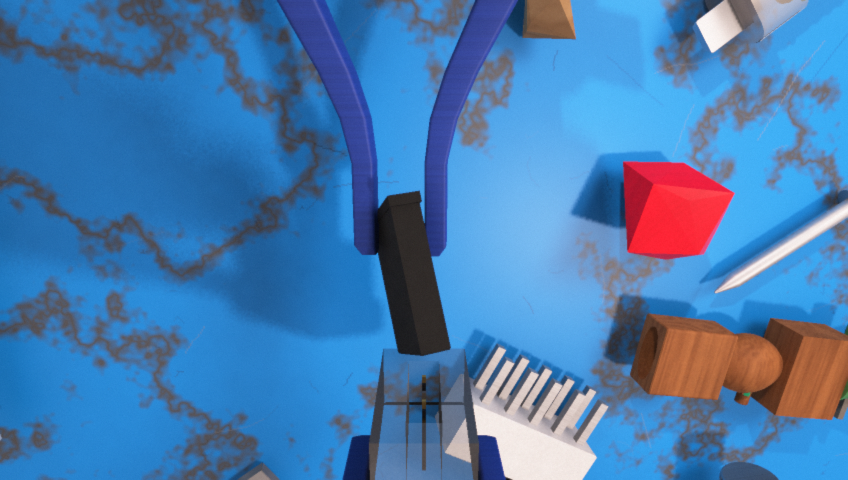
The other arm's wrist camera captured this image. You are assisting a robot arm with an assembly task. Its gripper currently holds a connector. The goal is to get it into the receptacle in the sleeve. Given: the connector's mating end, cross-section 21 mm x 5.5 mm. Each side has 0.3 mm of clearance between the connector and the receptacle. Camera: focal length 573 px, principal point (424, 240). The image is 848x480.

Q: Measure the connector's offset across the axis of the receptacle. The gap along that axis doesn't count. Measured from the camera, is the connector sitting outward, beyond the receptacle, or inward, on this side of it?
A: Outward
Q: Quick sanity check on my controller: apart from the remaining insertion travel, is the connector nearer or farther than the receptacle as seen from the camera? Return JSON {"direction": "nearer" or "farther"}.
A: {"direction": "farther"}
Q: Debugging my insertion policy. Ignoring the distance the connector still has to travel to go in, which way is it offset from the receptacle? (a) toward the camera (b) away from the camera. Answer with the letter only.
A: b
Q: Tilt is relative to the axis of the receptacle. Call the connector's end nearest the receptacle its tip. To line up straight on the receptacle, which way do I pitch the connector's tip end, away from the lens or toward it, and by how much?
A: Away from the lens, 23°
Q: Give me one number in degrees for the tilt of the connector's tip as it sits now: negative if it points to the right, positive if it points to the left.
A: -12°
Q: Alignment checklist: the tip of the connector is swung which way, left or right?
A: right
